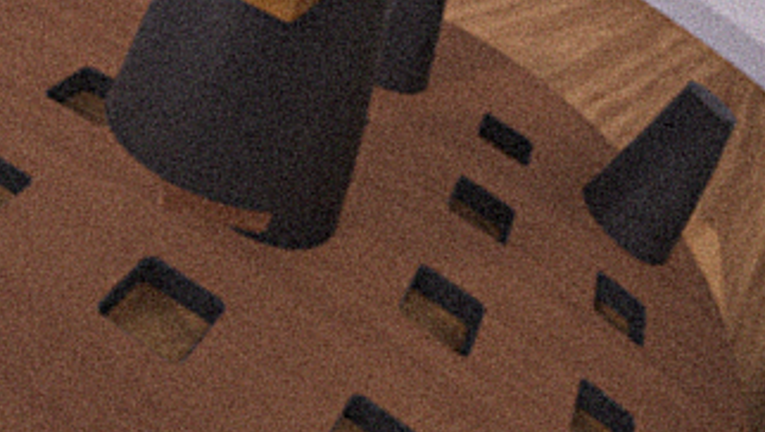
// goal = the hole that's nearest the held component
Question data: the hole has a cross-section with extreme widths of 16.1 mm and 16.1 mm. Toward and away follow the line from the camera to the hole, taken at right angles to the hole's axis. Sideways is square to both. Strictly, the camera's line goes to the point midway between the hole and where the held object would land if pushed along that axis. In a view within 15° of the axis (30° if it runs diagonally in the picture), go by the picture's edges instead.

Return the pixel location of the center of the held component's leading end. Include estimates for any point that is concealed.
(212, 187)

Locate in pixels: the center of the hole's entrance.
(163, 306)

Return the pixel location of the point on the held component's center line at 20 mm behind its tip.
(257, 61)

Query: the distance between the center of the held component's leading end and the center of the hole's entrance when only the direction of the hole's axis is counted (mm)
30 mm

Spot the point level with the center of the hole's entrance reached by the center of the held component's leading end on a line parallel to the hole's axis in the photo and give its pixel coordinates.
(163, 320)

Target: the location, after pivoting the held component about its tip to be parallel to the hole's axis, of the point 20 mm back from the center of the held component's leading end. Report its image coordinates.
(255, 62)

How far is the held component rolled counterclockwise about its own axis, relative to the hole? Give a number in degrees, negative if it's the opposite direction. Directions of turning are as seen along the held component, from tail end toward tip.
28.1

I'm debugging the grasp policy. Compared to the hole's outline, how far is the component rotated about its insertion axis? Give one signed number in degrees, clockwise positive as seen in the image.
-28.1°

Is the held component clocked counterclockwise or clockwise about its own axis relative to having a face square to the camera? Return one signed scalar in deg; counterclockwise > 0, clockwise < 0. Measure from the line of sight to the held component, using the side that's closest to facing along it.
11.8

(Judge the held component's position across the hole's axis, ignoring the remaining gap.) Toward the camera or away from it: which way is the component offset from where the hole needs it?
Toward

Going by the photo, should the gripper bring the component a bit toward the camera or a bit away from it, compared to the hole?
A bit away from the camera, 3 mm.
